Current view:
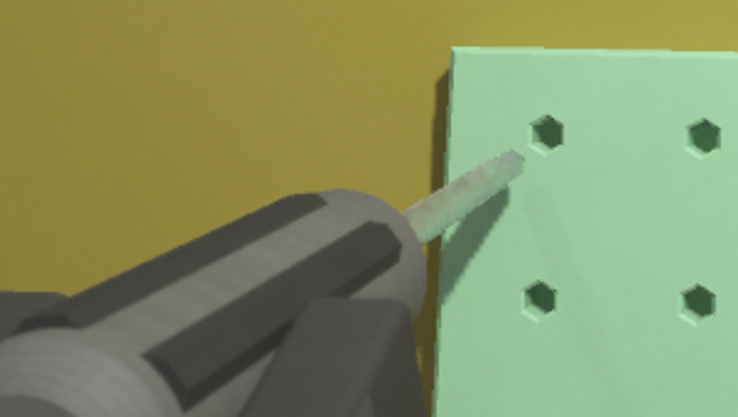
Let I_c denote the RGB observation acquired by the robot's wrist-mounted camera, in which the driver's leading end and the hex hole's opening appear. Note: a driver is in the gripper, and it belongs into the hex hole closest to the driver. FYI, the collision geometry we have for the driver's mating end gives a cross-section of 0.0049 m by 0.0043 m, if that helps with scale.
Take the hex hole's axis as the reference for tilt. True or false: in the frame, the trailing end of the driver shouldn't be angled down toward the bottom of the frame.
True
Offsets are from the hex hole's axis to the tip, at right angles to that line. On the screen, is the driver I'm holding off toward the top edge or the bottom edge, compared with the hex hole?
bottom
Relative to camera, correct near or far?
Near
